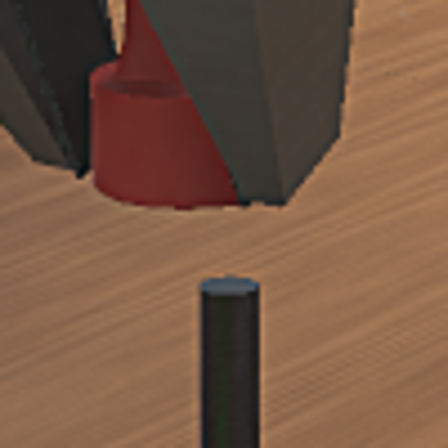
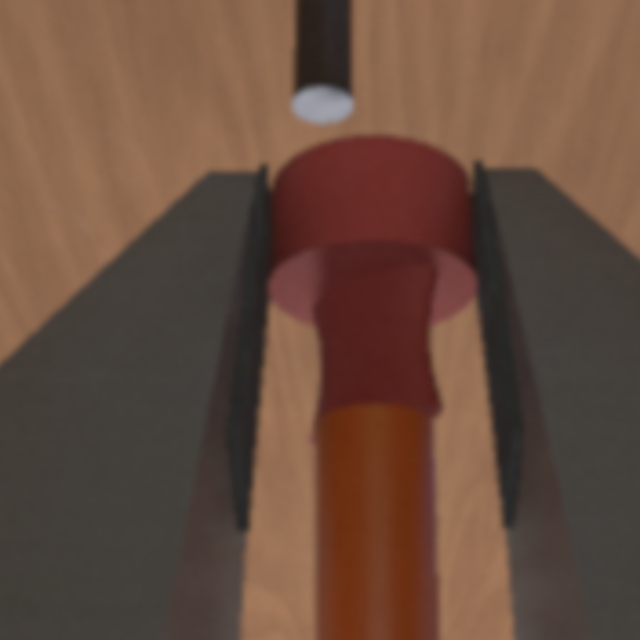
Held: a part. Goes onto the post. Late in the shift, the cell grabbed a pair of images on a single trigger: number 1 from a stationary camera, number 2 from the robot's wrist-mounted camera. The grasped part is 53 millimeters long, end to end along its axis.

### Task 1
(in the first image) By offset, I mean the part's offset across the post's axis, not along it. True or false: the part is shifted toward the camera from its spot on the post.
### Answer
False
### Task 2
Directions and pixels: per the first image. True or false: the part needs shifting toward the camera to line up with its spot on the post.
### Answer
True
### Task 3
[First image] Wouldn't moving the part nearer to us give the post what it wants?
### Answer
Yes
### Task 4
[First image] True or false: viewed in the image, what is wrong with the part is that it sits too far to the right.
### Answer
False
